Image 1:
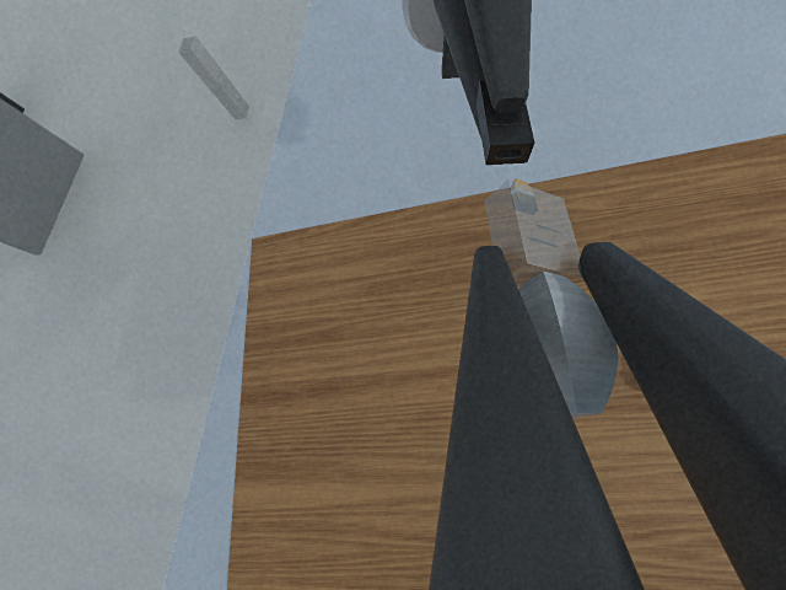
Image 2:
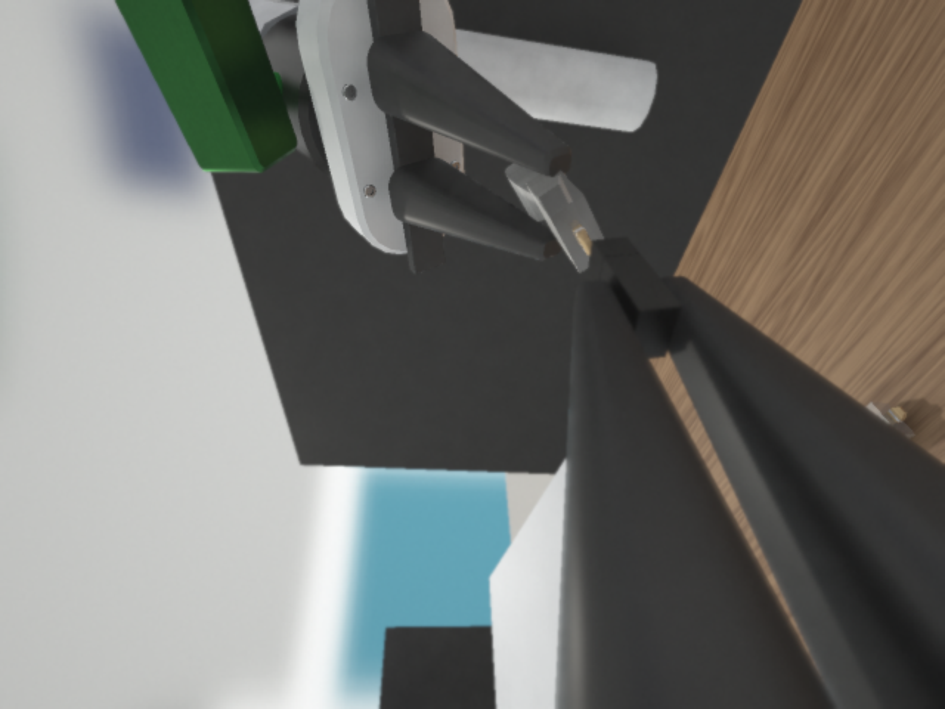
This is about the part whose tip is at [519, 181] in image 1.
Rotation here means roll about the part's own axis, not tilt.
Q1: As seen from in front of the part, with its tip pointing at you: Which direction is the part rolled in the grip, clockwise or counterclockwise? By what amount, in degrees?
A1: counterclockwise, 29°
